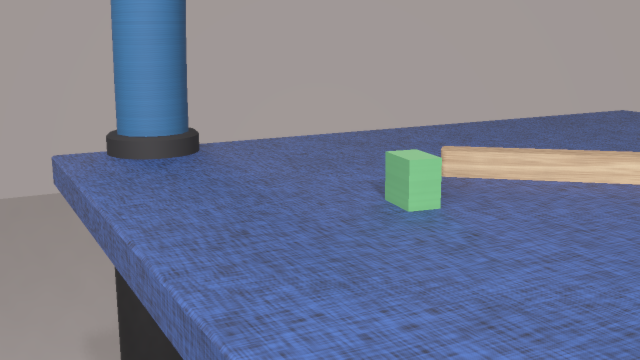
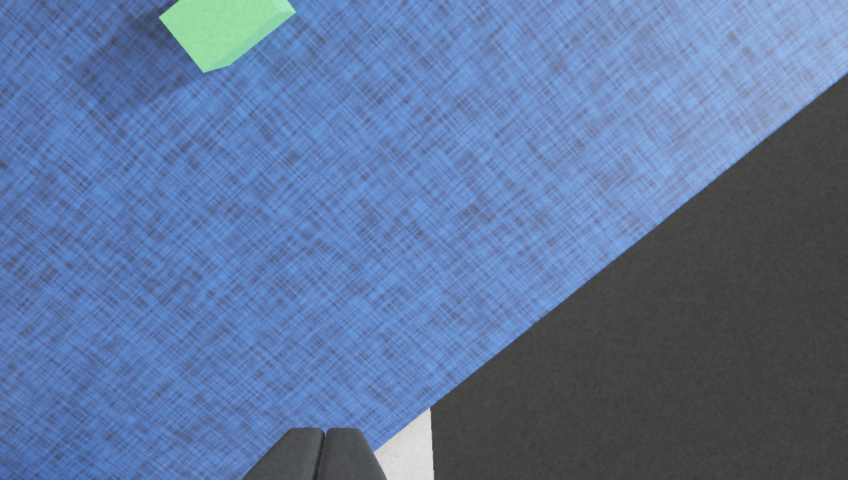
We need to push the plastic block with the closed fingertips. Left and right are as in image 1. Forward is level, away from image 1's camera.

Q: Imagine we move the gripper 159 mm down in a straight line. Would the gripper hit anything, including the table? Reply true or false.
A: false
